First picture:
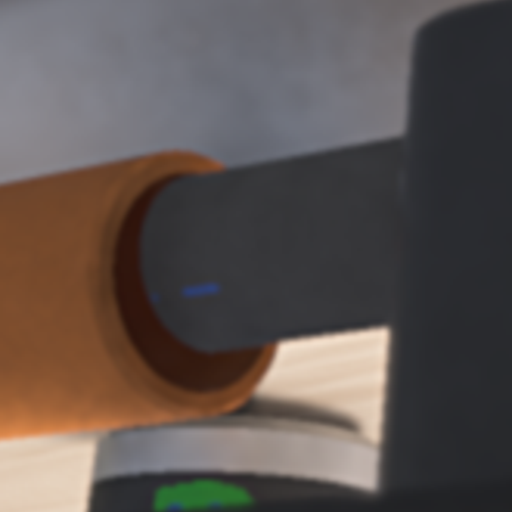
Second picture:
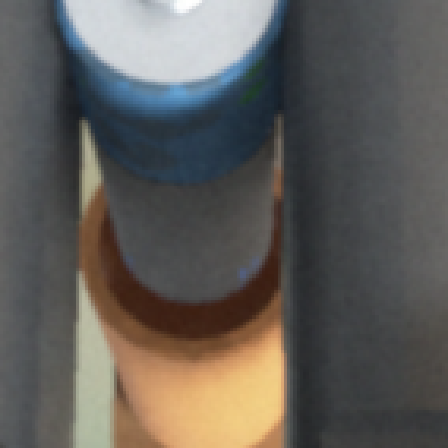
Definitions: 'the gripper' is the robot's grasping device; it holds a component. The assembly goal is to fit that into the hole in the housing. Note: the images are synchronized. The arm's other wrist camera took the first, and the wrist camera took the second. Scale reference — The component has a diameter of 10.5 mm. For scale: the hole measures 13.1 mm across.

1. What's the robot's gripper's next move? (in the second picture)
Shift the component 1.1 mm toward the bottom of the picture. Then guide it straight in.

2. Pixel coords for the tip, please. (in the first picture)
(203, 263)

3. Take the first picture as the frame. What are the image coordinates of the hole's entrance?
(199, 282)

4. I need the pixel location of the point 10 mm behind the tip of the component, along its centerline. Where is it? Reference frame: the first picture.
(338, 241)

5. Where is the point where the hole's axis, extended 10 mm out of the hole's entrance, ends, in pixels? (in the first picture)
(334, 260)

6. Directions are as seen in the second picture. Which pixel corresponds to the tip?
(194, 227)

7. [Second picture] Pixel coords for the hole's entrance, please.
(194, 244)

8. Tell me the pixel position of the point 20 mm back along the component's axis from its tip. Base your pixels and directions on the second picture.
(186, 140)

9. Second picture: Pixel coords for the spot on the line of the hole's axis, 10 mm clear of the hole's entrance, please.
(190, 205)

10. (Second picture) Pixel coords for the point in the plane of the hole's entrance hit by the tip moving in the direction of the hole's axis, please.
(194, 228)

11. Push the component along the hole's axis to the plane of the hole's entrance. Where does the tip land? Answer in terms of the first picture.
(201, 263)

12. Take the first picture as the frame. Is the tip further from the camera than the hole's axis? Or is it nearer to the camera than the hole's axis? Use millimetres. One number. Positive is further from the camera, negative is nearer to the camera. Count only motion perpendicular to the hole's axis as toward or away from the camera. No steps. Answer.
+0.4

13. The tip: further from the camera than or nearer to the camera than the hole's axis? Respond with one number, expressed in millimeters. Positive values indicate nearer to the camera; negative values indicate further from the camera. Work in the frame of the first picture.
-0.4
